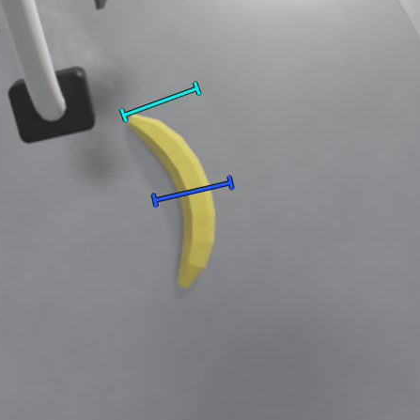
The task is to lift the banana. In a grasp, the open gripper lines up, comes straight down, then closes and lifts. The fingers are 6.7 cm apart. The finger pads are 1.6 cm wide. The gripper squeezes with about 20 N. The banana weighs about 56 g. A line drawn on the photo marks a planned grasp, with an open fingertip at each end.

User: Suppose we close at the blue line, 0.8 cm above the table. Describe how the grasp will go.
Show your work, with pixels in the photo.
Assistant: Open fingertips: [154, 200] and [230, 182]
Way in: clear.
The fingers overlap it by 1.6 cm from their tips.
Width at the pads: 2.7 cm
Once gripped, the pads press on it about 5° from head-on.
Weight: about 56 g
Center of mass: [185, 193], 0.8 cm horizontally from the middle of where it's gripped
The pads can hold that.
Answer: It's held firmly, and lifts cleanly.
